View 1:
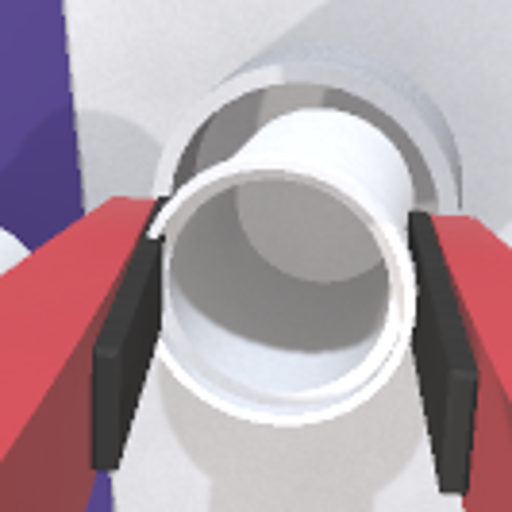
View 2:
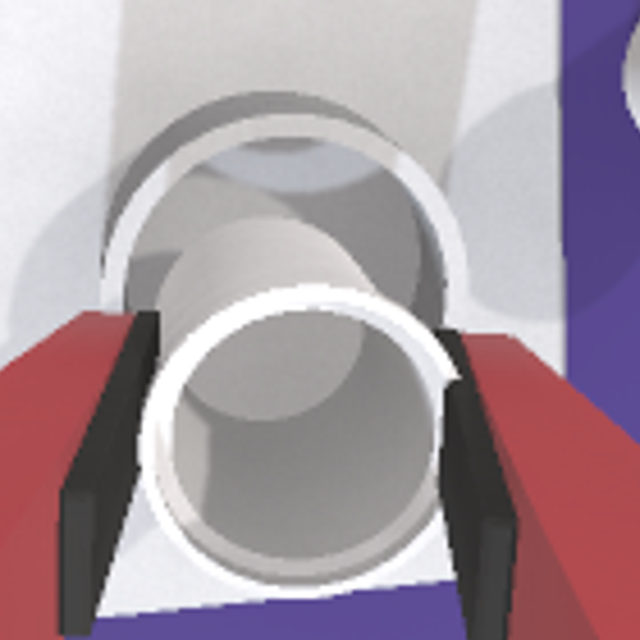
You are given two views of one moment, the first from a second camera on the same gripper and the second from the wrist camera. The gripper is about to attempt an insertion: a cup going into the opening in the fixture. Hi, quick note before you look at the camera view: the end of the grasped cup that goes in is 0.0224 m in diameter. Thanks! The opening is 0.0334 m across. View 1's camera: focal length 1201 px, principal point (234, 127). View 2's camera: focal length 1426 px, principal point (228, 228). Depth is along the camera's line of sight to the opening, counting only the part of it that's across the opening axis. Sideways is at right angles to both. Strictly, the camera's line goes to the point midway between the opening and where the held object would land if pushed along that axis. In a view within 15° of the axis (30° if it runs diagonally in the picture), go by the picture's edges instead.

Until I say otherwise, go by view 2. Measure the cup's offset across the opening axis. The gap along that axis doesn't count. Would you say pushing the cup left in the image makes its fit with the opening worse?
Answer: Yes

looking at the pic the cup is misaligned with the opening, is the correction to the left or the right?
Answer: to the right

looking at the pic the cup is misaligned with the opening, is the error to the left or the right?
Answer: to the left

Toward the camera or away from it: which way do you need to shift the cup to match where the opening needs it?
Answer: Toward

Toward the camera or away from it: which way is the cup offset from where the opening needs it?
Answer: Away
